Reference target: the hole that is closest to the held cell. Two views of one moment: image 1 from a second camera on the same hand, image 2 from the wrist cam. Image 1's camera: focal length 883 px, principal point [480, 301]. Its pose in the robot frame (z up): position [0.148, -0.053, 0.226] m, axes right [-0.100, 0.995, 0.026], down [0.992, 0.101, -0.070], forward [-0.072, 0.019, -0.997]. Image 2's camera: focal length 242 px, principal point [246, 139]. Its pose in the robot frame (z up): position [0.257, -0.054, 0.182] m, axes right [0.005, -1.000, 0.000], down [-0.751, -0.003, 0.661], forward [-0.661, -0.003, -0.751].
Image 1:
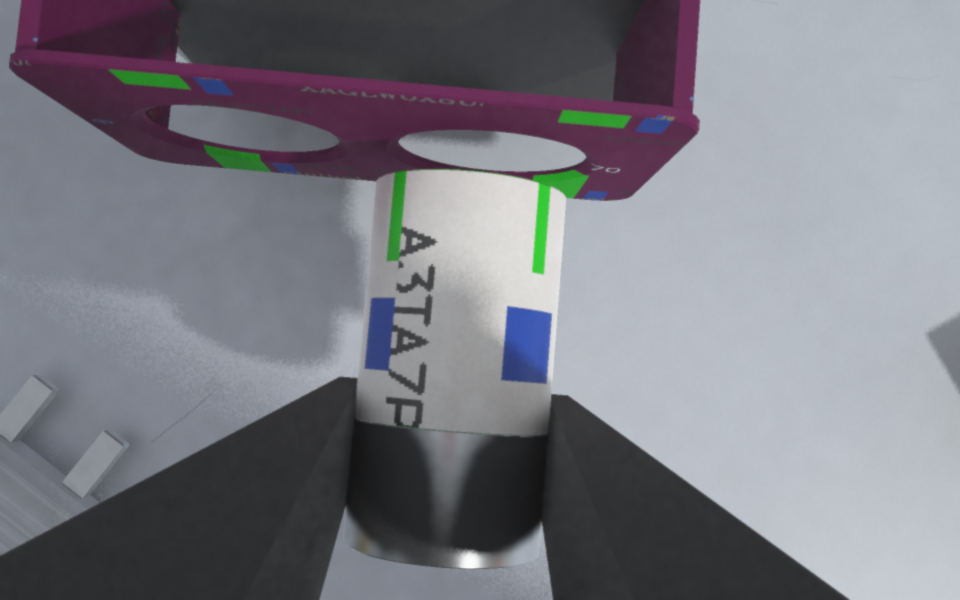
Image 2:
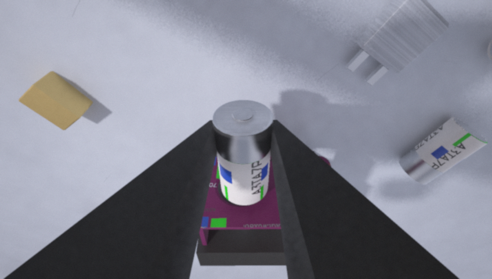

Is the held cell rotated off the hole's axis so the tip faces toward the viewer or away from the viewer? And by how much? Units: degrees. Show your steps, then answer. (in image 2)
If it were straight, the held cell would be seen about 38° from end-on
It's seen about 37° from end-on
Its back end leans 38 - 37 = 1° toward the viewer, so its tip points away from the viewer
=> Away, 1°
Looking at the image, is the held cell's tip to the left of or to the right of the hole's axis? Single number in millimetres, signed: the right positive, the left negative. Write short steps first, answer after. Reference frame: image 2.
Tip at [244, 185], hole at [240, 184]
Gap along the axis ≈ 7.3 mm
Pushed straight in, it lands at [244, 191]
Its miss has a component of 4.0 px to the right
Scale that way ≈ 1.35 px/mm
Offset = 4.0 / 1.35 = 3.0 mm
=> 3.0
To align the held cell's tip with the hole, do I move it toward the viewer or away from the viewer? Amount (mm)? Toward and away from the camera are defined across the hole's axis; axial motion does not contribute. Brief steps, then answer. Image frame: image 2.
Image 2: tip at [244, 185], hole at [240, 184]
Image 1: tip at [471, 190], hole at [491, 159]
Let g be the gap along the axis, d the offset away from image 2's camera, and s the offset to the right in image 2
s ≈ 2.9 mm
In image 2 it looks -0.5 mm out along the axis: 0.62 g + 0.79 d - 0.01 s = -0.5
In image 1 it looks 5.7 mm out along the axis: 0.97 g + 0.23 d = 5.7
Solving: g = 7.4 mm, d = -6.4 mm
=> Away, 6.4 mm
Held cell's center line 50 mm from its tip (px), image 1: [446, 481]
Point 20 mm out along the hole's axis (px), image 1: [482, 268]
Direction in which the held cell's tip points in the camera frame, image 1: [0.08, -0.99, 0.08]
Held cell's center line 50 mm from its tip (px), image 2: [243, 131]
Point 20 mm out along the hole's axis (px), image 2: [239, 166]
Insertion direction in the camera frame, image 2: [0.01, 0.75, 0.66]
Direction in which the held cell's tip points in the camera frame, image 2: [0.01, 0.74, 0.67]
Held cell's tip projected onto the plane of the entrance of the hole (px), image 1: [474, 149]
